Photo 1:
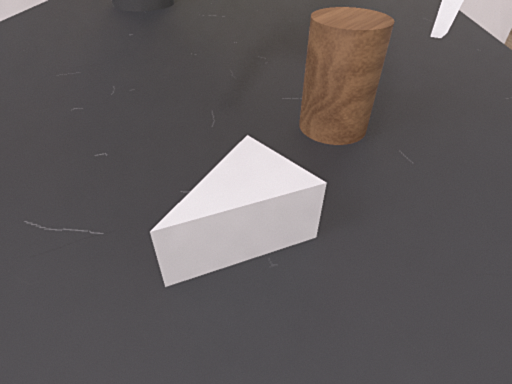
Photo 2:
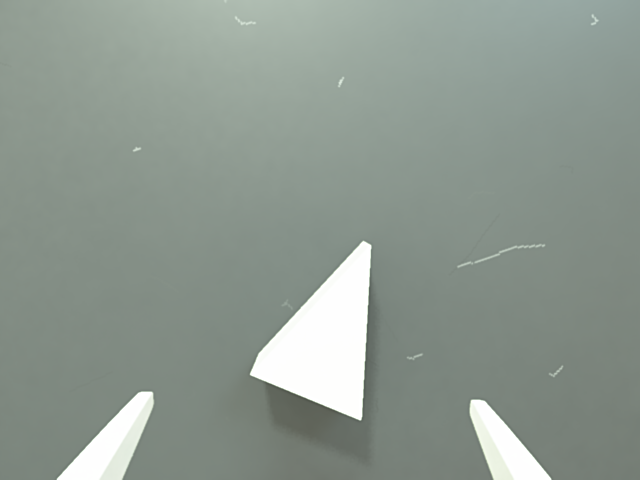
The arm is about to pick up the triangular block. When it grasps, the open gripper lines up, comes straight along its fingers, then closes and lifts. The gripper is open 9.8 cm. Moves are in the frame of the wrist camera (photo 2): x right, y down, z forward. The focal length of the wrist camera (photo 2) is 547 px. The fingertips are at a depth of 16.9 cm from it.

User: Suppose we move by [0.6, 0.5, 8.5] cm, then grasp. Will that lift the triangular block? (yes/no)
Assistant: yes
